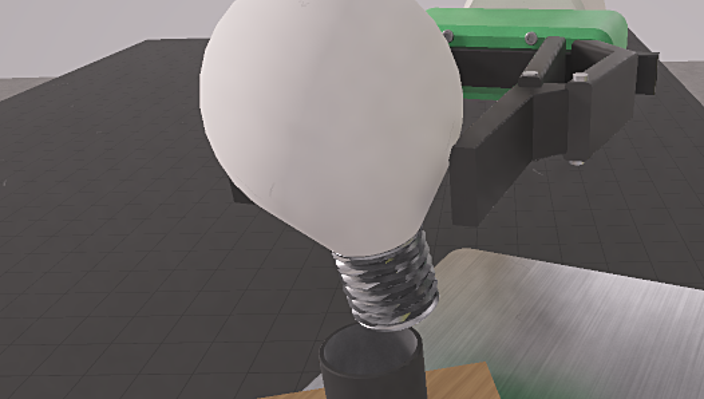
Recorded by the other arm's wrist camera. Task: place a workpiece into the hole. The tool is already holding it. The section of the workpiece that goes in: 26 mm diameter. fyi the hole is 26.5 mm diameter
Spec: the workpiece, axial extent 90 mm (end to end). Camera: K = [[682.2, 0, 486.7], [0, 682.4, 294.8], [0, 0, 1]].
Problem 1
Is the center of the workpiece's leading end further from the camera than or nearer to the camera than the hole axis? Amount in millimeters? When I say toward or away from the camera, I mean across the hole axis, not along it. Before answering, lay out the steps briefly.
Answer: Leading end at [397, 304], hole at [370, 346]
Gap along the axis ≈ 9.6 mm
Pushed straight in, it lands at [400, 332]
Its miss has a component of 9.3 px further from the camera
Scale that way ≈ 1.9 px/mm
Offset = 9.3 / 1.9 = 4.9 mm
=> Further, 4.9 mm
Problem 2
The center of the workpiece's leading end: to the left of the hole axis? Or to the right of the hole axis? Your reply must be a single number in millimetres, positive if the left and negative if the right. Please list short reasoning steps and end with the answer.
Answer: Leading end at [397, 304], hole at [370, 346]
Gap along the axis ≈ 9.6 mm
Pushed straight in, it lands at [400, 332]
Its miss has a component of 31.1 px to the right
Scale that way ≈ 3.48 px/mm
Offset = 31.1 / 3.48 = 8.9 mm
=> -8.9
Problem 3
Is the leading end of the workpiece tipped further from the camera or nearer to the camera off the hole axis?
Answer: Further
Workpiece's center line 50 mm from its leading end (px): [348, 145]
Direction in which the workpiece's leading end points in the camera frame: [0.16, 0.79, 0.60]
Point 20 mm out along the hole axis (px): [362, 285]
